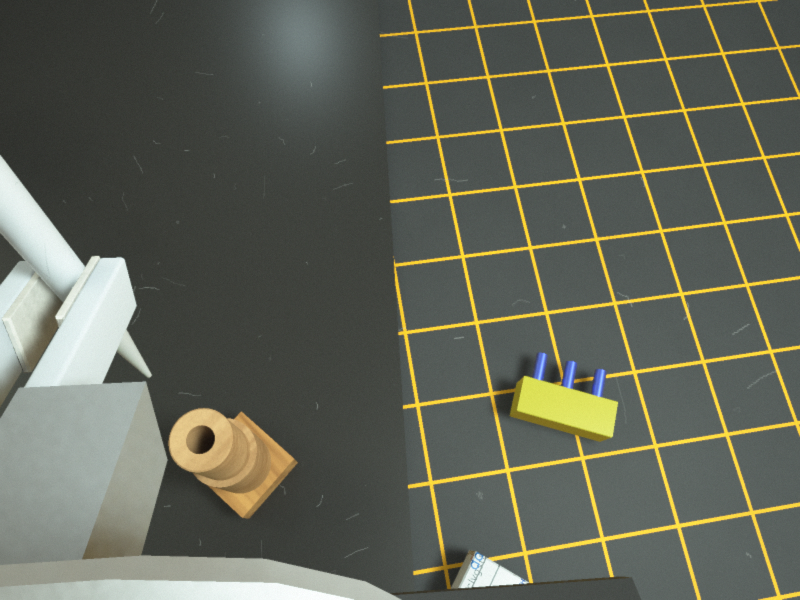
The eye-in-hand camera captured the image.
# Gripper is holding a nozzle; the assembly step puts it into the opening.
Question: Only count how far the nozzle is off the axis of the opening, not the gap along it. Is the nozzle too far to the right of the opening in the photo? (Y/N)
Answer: N

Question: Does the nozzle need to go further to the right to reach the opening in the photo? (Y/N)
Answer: Y

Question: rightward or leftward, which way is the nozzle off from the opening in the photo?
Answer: leftward

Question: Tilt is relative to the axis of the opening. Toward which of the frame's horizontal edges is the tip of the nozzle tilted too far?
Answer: Toward the bottom edge

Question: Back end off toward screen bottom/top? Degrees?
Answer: Toward screen top, 8.3°

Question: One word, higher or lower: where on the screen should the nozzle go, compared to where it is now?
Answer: lower

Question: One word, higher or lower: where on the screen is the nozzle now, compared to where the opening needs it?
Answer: higher
